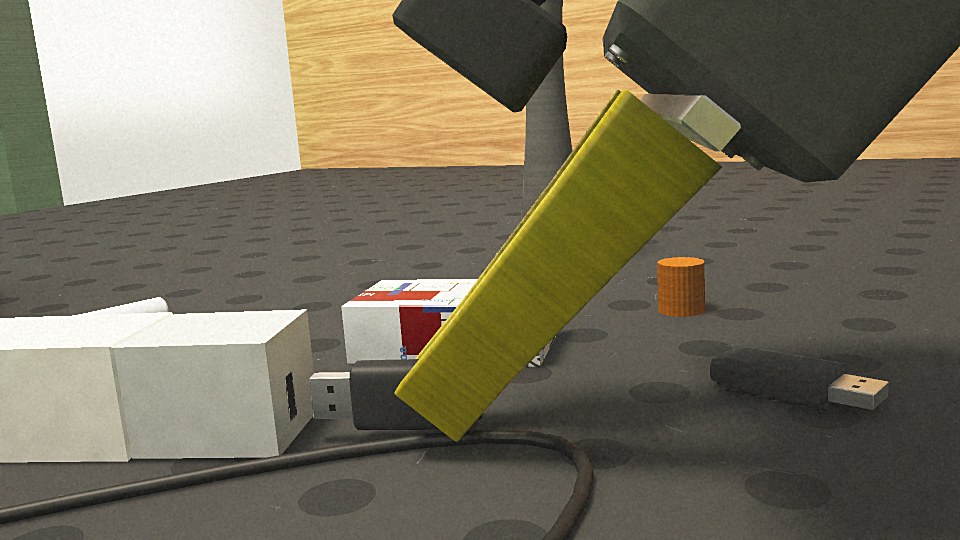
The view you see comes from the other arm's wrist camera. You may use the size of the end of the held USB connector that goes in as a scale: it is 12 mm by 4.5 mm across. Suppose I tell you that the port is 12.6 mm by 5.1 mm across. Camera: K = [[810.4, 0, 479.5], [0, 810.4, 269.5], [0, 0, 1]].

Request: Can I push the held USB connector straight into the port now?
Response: Yes. It's lined up and straight, so guide it straight in.
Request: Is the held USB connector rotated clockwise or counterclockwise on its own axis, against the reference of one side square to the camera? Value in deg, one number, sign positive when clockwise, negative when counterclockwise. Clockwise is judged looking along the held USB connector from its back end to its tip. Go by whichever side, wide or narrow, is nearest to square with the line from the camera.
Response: -21
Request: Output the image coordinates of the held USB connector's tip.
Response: (313, 395)
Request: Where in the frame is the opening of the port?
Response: (290, 396)
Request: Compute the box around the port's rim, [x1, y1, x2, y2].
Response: [284, 371, 296, 421]
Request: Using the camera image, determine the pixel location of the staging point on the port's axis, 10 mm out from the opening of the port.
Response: (325, 395)
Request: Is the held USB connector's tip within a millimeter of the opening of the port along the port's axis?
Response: no
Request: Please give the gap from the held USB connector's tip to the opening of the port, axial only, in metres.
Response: 0.007 m
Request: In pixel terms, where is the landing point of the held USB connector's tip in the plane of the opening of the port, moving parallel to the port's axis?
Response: (290, 396)
